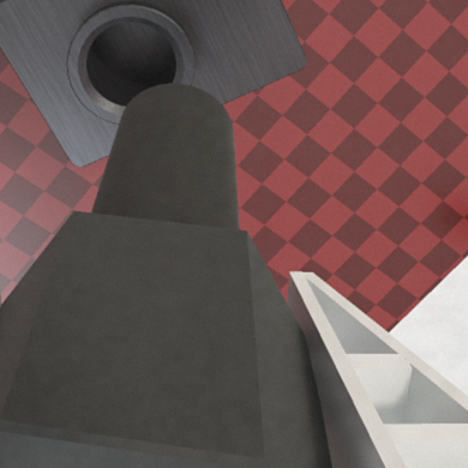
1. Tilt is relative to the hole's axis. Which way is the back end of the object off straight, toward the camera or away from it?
Away from the camera, by 7°.
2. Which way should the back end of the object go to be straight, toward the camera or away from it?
Toward the camera, by 7°.
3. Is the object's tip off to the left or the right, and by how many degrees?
The right, 5°
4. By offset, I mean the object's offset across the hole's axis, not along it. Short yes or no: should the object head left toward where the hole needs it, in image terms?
Yes
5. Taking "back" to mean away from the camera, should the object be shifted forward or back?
forward
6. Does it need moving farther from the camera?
No.
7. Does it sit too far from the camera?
Yes.
